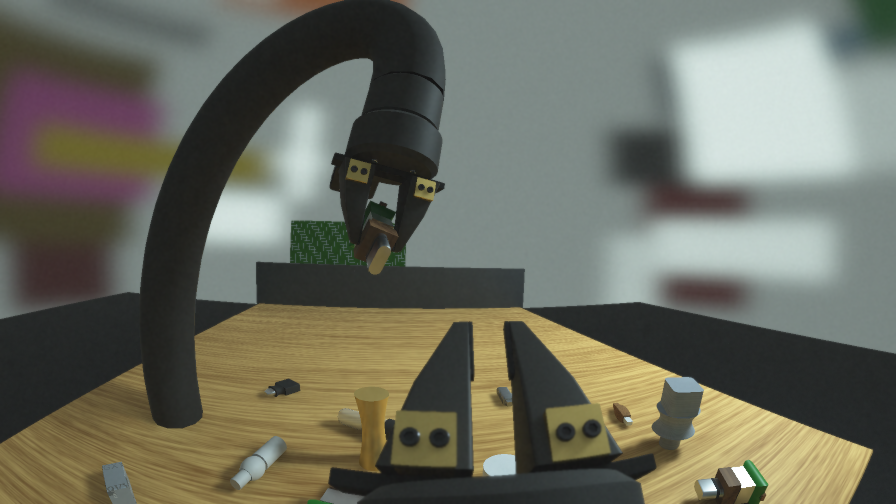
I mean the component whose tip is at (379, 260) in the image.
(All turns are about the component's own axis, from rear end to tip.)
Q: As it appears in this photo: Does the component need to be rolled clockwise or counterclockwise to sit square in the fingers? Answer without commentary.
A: Counterclockwise
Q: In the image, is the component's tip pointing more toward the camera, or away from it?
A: Toward
